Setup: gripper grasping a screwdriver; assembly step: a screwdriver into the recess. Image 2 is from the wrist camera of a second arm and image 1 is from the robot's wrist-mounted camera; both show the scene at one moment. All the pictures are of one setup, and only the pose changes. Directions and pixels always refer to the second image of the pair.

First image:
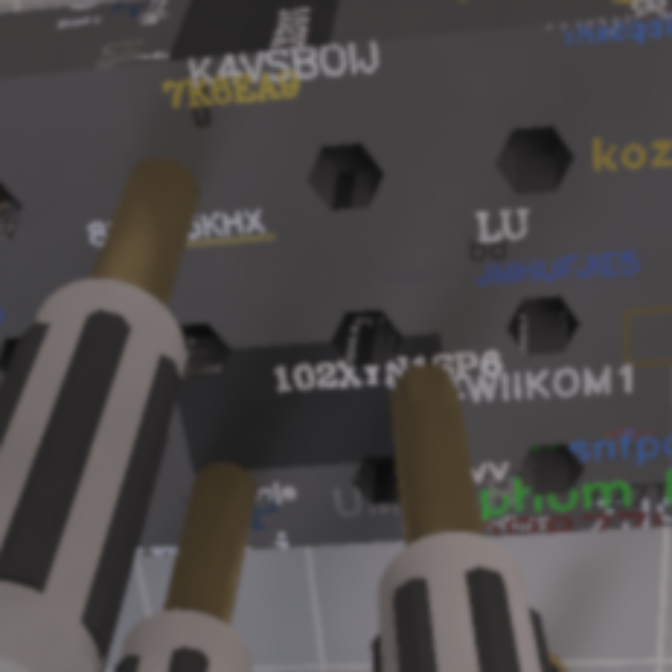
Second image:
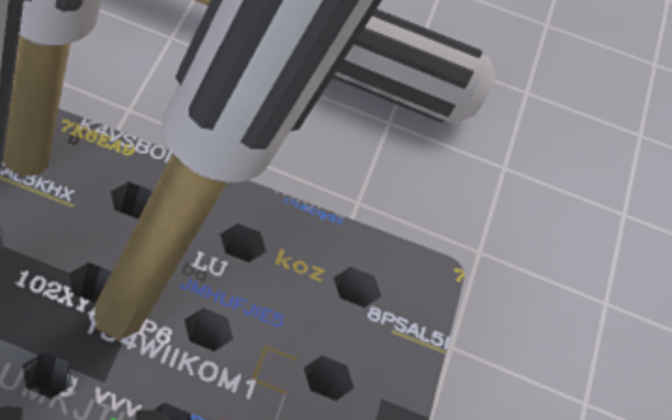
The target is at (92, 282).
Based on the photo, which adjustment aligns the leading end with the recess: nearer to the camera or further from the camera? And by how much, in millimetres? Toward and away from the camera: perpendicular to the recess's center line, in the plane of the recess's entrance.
7 mm further
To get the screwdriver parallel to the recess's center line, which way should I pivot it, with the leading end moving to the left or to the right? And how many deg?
7° right
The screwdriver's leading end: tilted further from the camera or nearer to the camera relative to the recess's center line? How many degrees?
3° nearer
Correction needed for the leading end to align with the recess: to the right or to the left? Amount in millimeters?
6 mm left
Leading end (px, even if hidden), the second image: (115, 321)
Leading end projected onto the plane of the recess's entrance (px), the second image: (113, 326)

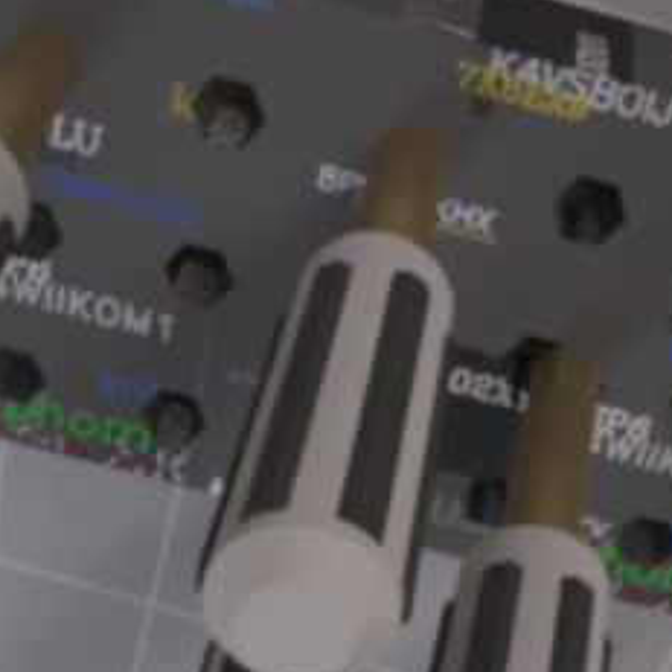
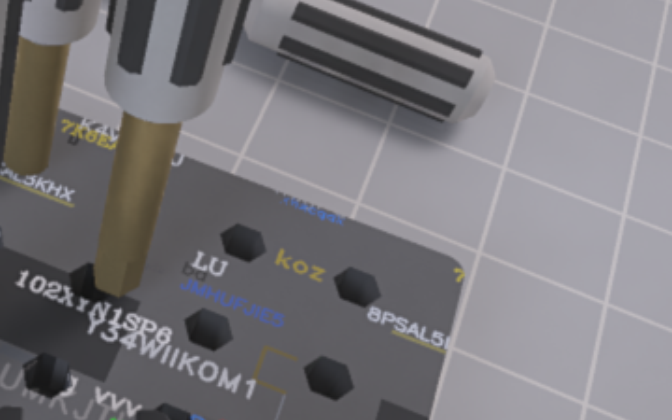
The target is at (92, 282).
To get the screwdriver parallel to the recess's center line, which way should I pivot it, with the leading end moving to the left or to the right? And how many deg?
3° left
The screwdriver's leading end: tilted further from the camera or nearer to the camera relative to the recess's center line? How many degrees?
0°
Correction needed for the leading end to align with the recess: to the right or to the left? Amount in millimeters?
4 mm left
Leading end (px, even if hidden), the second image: (115, 278)
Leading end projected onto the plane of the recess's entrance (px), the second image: (113, 285)
